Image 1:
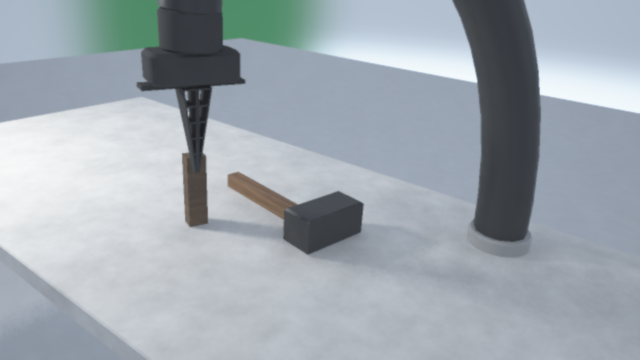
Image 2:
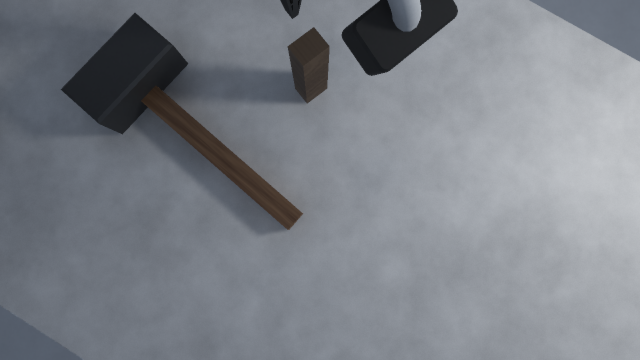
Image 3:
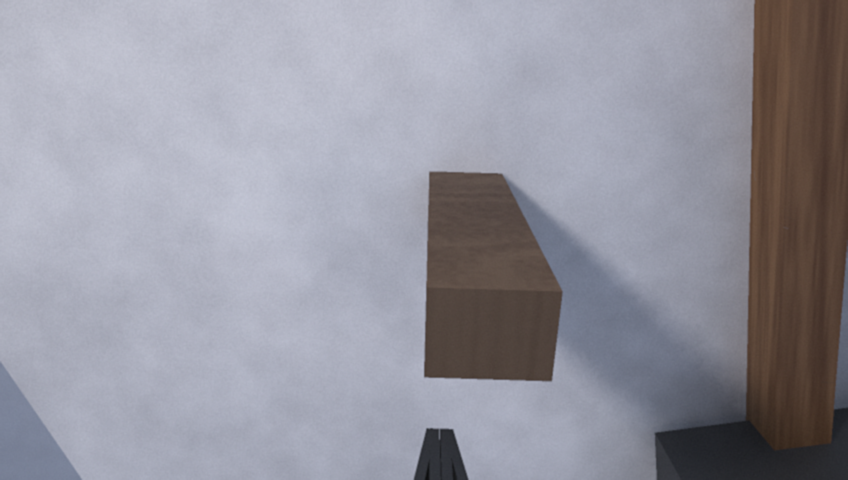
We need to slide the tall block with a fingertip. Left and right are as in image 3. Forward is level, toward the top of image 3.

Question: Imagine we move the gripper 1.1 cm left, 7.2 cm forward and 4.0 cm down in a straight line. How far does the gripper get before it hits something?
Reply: About 2.2 cm
